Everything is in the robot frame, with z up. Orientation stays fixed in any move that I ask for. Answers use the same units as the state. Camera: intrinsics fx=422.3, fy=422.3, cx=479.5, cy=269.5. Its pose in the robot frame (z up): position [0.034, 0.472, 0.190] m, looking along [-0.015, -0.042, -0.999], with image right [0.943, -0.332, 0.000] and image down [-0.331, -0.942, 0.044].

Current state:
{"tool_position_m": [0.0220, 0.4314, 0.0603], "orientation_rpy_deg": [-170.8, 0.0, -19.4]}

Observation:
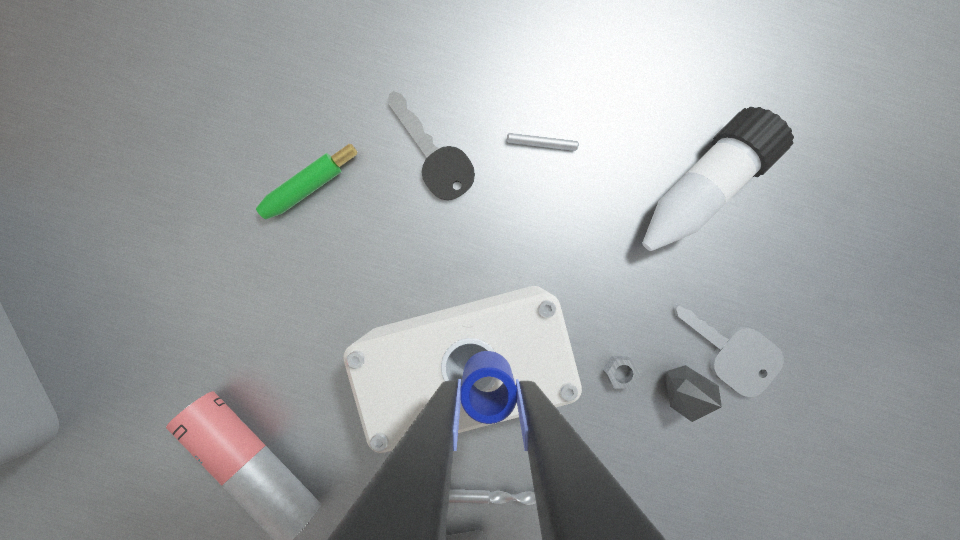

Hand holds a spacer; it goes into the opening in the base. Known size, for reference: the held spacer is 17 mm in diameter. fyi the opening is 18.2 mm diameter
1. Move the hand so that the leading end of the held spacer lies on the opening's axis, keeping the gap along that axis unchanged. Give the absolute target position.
[0.0162, 0.4334, 0.0603]

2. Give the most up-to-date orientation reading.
[-170.8, 0.0, -19.4]
